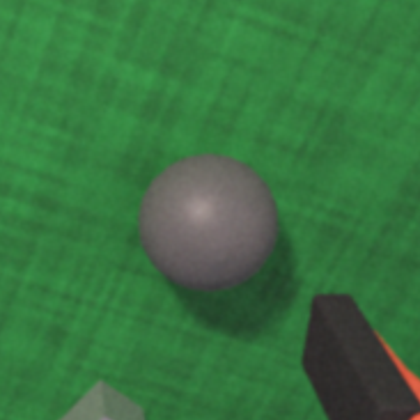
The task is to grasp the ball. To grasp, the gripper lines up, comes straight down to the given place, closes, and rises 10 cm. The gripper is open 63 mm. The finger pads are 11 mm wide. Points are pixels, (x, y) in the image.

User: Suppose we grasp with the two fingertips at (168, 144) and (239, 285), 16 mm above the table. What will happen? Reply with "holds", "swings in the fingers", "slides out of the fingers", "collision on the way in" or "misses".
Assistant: holds
